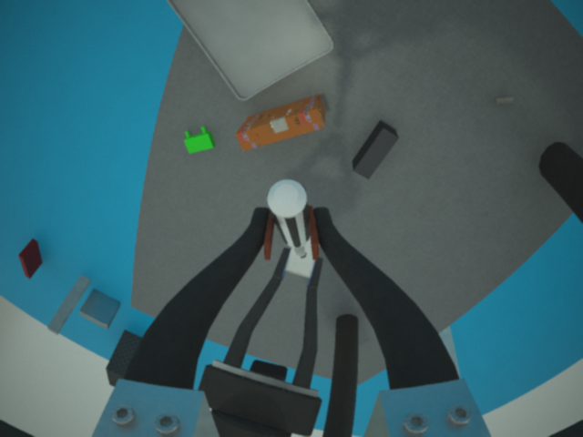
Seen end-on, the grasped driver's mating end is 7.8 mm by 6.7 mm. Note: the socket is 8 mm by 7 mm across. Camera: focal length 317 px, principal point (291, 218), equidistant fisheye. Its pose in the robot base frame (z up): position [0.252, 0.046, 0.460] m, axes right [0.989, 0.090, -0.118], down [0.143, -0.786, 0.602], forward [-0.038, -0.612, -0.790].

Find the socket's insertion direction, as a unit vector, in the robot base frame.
[0.00, -0.79, -0.61]
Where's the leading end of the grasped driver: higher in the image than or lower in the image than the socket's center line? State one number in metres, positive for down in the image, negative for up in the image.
0.002
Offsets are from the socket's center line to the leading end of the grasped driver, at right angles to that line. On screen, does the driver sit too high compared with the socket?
No
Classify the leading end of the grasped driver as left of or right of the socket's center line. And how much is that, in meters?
left, 0.002 m
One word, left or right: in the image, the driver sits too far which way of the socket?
left
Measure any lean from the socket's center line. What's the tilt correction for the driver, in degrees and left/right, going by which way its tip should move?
4° left
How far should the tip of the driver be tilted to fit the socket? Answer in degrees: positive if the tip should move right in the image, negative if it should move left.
-4°
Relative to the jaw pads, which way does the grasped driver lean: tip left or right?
right
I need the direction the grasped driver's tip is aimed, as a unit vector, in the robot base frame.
[0.07, -0.78, -0.62]
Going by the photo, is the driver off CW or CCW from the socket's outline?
It's off 17° CCW.
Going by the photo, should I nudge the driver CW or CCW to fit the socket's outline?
Nudge it 17° CW.
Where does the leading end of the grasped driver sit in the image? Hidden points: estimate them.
(300, 252)
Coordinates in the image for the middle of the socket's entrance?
(302, 254)
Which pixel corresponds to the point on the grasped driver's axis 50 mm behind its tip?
(297, 240)
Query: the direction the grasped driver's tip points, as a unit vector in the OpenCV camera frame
[0.07, 0.26, 0.96]
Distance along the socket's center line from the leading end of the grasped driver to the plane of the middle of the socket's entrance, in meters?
Hard to tell when looking along the axis: about 0.006 to 0.035 m. A side view would settle it.
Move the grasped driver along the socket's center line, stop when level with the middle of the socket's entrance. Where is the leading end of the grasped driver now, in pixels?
(299, 256)
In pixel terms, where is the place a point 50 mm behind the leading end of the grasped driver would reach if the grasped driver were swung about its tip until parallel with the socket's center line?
(303, 240)
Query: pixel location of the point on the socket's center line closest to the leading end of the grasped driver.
(303, 249)
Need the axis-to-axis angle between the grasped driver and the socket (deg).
4 deg
